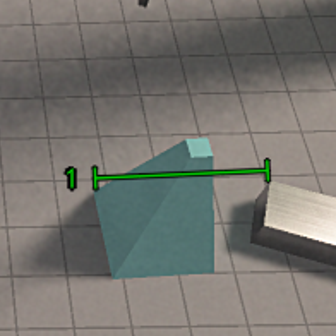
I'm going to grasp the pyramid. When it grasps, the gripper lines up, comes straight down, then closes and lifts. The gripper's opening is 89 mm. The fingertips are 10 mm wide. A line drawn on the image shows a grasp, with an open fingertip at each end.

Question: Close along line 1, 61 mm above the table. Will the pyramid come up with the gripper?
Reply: Yes.
